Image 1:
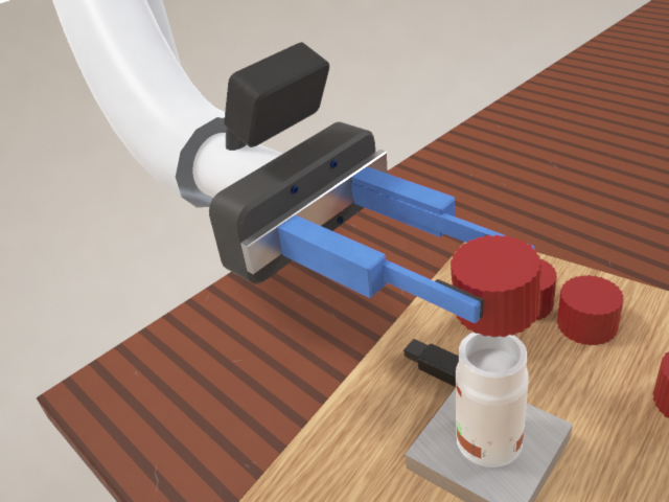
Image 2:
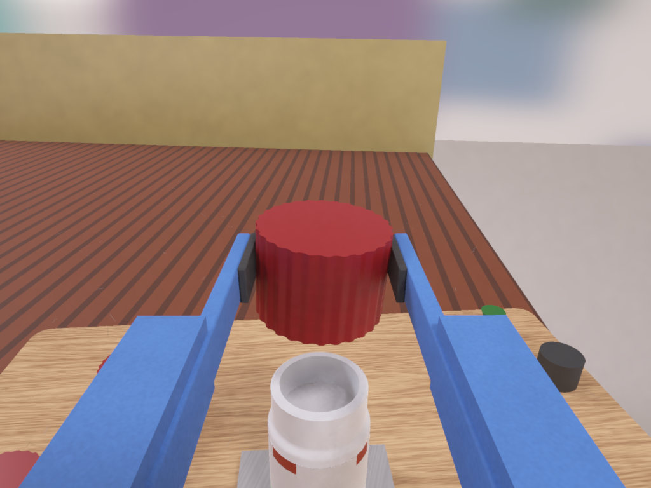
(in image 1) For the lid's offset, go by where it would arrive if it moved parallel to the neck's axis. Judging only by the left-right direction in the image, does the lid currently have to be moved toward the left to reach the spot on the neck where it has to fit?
Yes
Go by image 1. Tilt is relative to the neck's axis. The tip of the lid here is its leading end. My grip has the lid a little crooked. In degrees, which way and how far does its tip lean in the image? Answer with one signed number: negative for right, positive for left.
-3°
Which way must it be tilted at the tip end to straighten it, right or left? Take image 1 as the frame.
left
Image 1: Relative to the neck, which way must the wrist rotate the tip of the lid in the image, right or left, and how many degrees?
Left, 3 degrees
